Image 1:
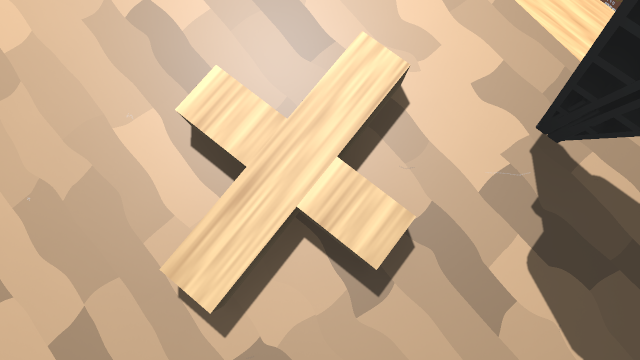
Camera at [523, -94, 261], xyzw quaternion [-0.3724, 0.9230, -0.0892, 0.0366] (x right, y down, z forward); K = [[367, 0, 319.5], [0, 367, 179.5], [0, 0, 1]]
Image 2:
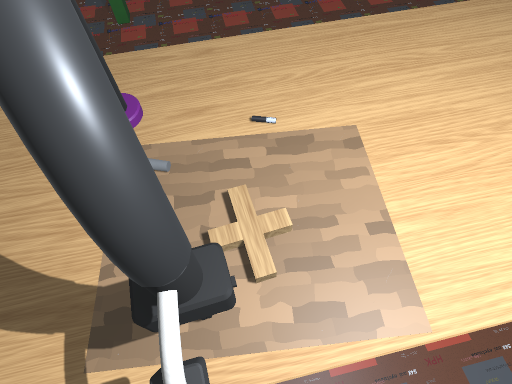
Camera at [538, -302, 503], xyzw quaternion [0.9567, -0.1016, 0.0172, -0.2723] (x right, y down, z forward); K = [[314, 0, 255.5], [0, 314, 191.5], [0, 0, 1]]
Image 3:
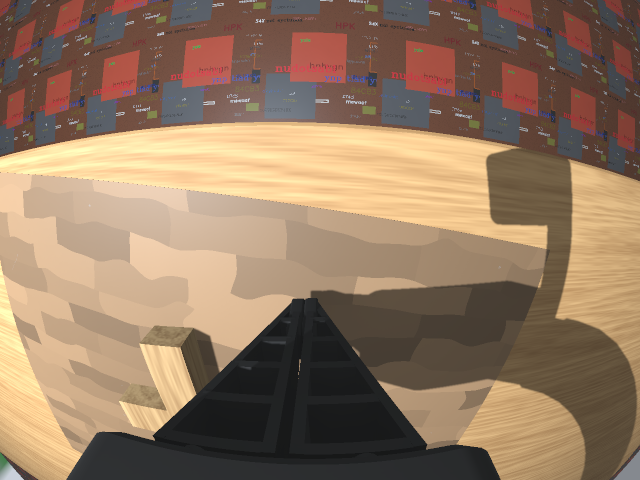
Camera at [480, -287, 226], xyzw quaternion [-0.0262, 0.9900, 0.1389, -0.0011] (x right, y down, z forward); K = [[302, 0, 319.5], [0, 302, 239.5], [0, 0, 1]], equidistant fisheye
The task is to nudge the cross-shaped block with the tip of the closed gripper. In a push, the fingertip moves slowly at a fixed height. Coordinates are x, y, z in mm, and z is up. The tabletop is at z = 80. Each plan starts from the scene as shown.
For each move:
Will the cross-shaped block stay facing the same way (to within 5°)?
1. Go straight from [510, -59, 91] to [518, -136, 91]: No
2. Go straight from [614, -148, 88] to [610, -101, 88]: No
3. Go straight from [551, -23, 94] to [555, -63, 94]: Yes
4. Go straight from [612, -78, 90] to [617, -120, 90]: No
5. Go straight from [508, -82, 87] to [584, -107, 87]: No
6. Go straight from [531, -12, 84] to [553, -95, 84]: Yes
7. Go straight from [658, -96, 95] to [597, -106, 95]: Yes
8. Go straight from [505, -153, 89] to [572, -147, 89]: No
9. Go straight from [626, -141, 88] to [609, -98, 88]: No
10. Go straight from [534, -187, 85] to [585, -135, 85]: No
